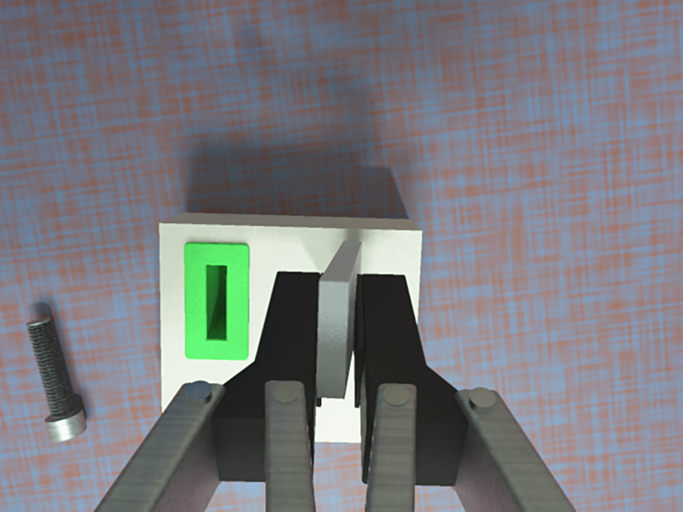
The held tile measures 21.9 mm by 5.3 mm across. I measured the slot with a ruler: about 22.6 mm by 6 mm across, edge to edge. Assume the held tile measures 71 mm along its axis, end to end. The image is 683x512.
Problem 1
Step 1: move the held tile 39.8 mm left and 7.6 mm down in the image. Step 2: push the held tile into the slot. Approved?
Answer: Not yet. Swing the held tile's back end 4° right and 2° down in the image, pivoting on its tip. Then make that move, and slide it straight in.
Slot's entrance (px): [216, 302]
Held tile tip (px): [351, 278]
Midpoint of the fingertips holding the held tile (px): [339, 303]
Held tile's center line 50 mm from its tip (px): [340, 315]
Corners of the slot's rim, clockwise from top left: [205, 264], [226, 265], [226, 340], [206, 339]
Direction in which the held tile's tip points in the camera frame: [0.06, -0.12, 0.99]
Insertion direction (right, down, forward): [-0.01, -0.16, 0.99]
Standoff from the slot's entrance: 1.6 mm
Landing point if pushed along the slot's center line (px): [351, 277]
